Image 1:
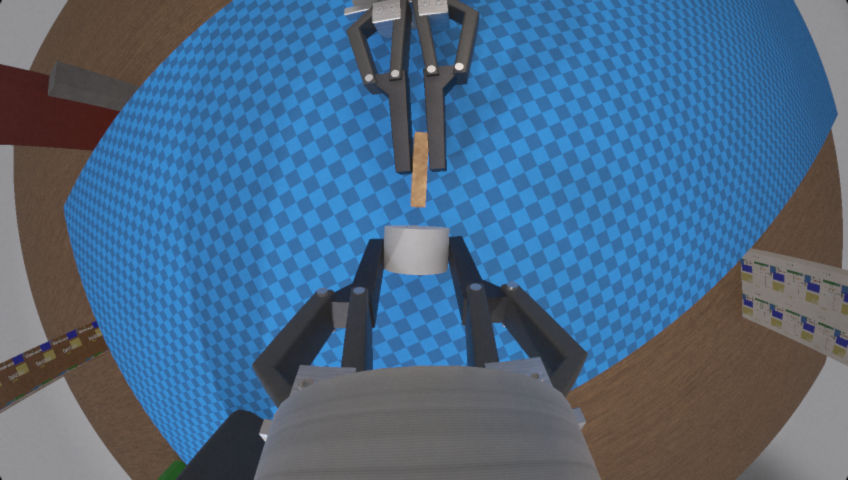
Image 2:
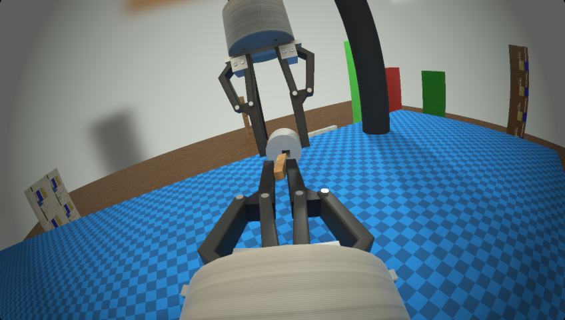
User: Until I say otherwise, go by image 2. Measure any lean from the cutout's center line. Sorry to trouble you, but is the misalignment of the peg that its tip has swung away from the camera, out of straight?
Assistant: Yes
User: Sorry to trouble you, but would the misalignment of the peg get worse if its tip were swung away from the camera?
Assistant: Yes
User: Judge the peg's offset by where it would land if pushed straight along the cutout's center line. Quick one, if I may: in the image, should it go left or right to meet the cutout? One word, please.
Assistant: right
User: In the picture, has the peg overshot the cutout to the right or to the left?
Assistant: It has overshot to the left.
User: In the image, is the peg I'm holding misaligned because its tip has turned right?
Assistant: Yes
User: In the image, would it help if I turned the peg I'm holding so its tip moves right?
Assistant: No
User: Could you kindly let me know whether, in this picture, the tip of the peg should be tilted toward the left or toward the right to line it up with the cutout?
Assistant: The tip should be tilted toward the left.
